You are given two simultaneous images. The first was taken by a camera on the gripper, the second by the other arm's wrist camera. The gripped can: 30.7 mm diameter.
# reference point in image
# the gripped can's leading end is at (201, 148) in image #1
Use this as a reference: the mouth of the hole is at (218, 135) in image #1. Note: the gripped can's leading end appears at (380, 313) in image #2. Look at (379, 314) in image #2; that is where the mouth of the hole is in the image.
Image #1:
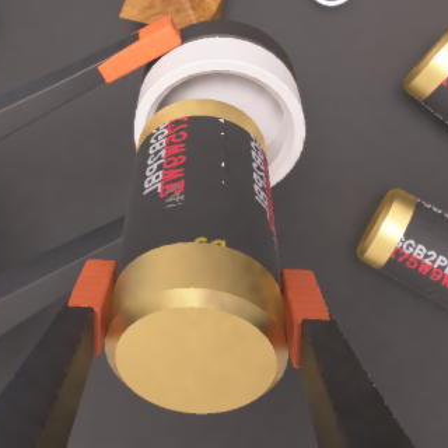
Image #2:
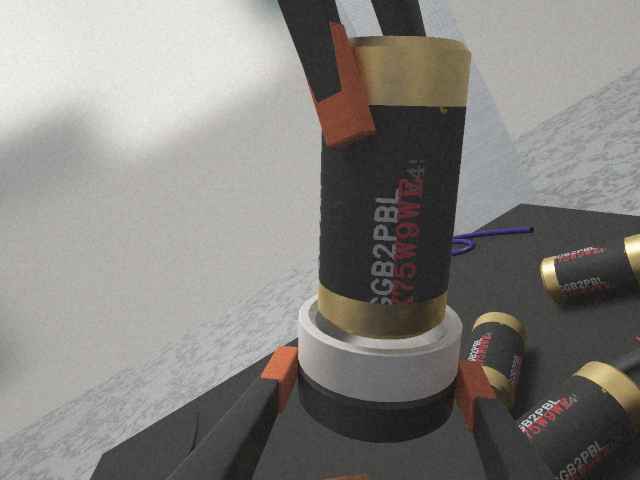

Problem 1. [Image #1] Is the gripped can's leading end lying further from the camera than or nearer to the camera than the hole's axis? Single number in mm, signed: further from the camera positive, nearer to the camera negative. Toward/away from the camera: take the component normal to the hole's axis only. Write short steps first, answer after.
Image #1: leading end at (201, 148), hole at (218, 135)
Image #2: leading end at (380, 313), hole at (379, 314)
Let g be the gap along the axis, d the offset away from image #1's camera, and s the offset to the right in image #1
s ≈ -4.1 mm
In image #1 it looks 3.1 mm out along the axis: 0.56 g + 0.83 d + 0.02 s = 3.1
In image #2 it looks 0.1 mm out along the axis: 0.91 g - 0.19 d + 0.37 s = 0.1
Solving: g = 2.3 mm, d = 2.3 mm
=> 2.3
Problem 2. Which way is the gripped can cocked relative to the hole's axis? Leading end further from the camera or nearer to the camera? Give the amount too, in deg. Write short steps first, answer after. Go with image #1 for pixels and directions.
If it were straight, the gripped can would be seen about 35° from end-on
It's seen about 35° from end-on
Its tail end leans 35 - 35 = 0°
=> 0°
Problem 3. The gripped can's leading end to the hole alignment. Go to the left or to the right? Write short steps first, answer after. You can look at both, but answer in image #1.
Leading end at (201, 148), hole at (218, 135)
Gap along the axis ≈ 2.2 mm
Pushed straight in, it lands at (201, 143)
Its miss has a component of 16.9 px to the left
Scale that way ≈ 4.14 px/mm
Offset = 16.9 / 4.14 = 4.1 mm
=> Right
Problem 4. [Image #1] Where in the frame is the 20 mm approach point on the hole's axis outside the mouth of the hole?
(218, 187)
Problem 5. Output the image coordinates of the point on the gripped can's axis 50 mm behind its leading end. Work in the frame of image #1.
(196, 308)
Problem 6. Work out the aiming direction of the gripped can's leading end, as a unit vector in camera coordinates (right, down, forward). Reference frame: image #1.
[0.09, -0.52, 0.85]
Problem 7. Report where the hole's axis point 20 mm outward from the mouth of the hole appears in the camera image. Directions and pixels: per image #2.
(383, 239)
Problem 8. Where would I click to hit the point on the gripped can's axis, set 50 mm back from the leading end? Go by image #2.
(393, 102)
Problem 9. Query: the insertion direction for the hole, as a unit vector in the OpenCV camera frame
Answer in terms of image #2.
[-0.02, 0.96, 0.28]
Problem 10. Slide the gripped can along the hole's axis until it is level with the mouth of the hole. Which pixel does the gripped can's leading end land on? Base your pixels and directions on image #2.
(379, 322)
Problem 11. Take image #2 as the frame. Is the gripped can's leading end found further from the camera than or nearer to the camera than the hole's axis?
Nearer
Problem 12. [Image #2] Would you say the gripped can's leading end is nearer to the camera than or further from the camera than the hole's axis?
Nearer
